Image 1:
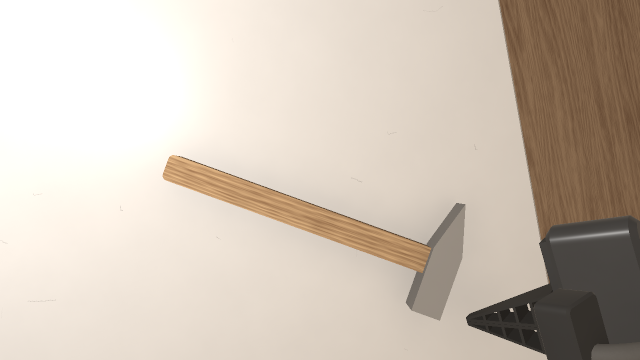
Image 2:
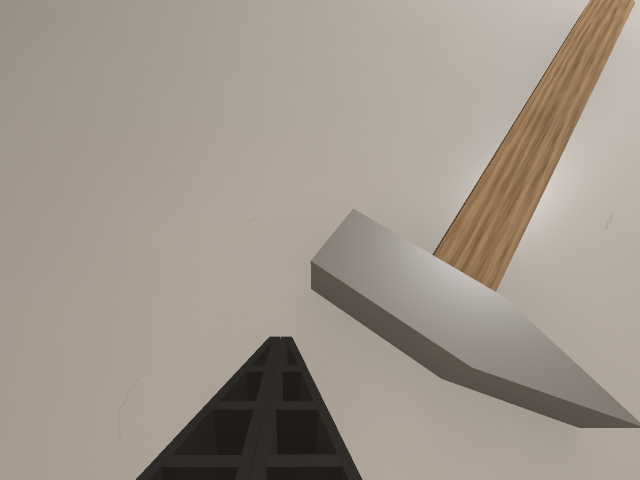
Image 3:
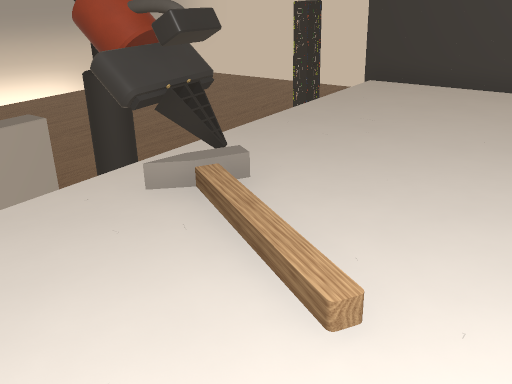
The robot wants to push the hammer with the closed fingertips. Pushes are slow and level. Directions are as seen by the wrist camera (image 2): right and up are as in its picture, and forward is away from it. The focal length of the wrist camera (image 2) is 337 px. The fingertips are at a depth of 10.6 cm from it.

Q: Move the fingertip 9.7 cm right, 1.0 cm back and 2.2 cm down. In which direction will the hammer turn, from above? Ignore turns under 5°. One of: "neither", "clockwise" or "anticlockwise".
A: neither
